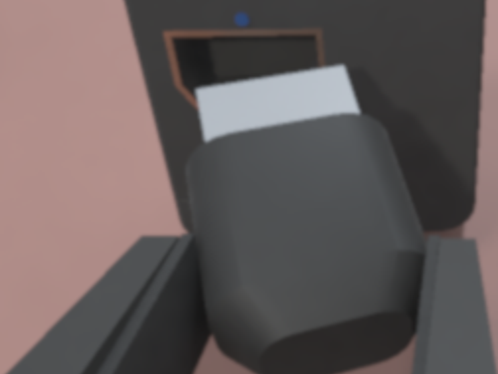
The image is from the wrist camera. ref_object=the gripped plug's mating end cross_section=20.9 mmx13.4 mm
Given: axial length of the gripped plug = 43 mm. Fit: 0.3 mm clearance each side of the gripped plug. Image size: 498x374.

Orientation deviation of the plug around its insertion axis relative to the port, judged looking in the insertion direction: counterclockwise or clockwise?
counterclockwise
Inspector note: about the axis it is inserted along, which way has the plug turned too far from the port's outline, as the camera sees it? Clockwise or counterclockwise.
counterclockwise
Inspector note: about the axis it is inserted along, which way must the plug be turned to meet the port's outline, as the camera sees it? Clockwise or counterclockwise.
clockwise
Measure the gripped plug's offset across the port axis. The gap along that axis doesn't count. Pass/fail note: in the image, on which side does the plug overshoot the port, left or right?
Right
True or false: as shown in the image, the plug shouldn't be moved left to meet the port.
False
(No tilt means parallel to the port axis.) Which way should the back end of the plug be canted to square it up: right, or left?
It should be canted left.
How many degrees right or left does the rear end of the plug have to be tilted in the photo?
14° left.
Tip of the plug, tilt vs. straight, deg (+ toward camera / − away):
9°
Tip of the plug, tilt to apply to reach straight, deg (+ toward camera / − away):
-9°
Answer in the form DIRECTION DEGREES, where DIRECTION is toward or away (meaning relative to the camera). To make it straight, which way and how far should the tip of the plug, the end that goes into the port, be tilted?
away 9
